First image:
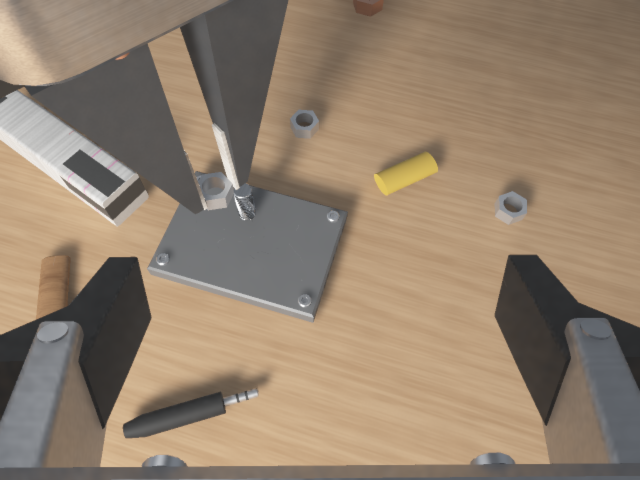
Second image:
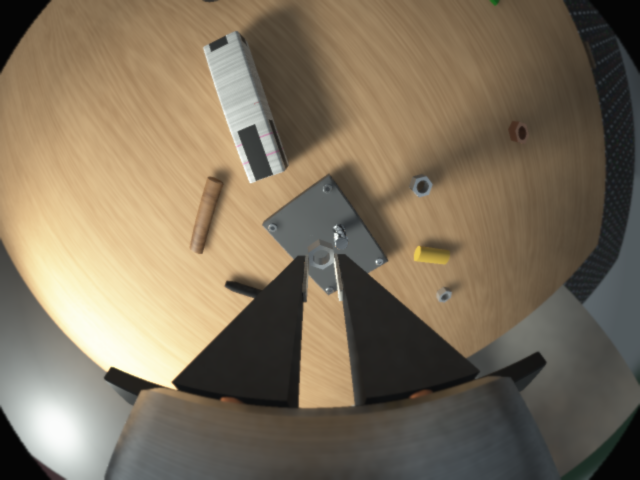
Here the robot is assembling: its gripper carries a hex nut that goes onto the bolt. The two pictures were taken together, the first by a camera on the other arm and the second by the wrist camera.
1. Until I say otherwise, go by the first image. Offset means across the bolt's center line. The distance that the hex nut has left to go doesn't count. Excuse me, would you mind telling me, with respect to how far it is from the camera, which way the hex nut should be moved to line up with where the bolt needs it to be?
Farther from the camera
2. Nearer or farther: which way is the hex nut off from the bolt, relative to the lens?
Nearer
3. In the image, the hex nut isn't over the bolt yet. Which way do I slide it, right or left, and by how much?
Right, 11.2 mm
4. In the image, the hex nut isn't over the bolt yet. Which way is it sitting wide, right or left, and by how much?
Left, 11.2 mm
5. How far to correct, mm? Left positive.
-11.2 mm
